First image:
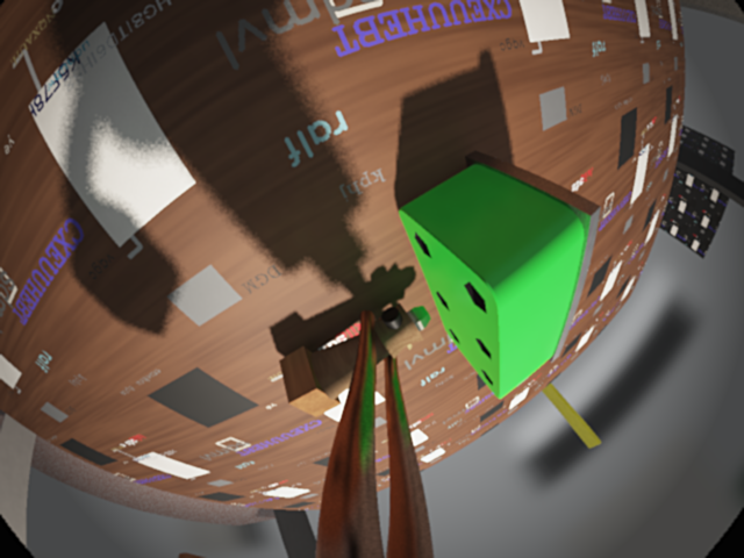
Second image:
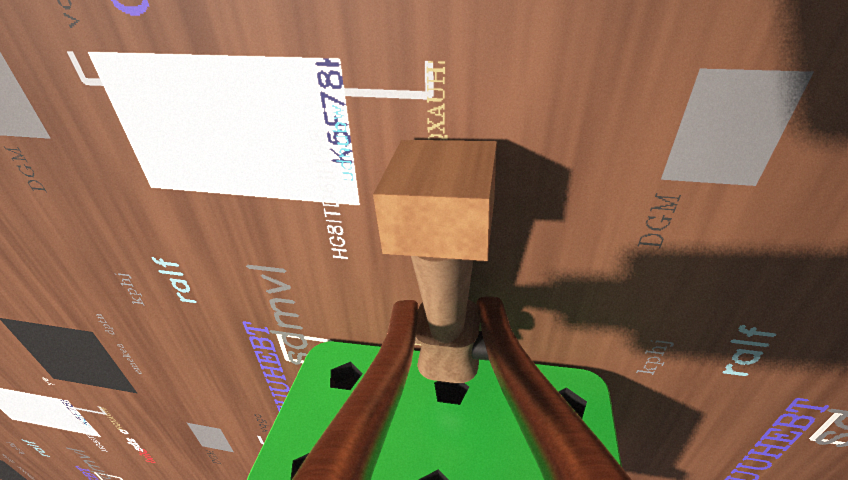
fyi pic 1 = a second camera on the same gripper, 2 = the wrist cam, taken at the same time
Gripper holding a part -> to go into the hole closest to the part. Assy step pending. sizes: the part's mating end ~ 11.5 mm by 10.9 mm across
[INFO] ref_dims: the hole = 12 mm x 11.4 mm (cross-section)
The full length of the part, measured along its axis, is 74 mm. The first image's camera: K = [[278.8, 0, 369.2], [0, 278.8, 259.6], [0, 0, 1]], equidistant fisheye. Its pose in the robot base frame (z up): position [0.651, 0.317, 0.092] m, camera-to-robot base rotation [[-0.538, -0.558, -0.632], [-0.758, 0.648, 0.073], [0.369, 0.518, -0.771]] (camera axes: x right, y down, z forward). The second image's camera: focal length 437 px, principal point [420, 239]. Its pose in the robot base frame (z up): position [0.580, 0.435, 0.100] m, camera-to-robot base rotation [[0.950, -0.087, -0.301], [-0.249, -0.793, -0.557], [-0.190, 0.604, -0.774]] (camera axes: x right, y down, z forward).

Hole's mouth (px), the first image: [442, 300]
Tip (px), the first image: [426, 311]
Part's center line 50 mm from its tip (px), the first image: [336, 367]
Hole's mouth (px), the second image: [450, 389]
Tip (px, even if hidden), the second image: [450, 372]
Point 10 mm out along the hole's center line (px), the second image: [449, 371]
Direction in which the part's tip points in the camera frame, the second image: [0.07, 0.79, 0.60]
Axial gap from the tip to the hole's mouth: 9.2 mm
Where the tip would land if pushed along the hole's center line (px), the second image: [450, 389]
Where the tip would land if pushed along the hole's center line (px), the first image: [442, 300]
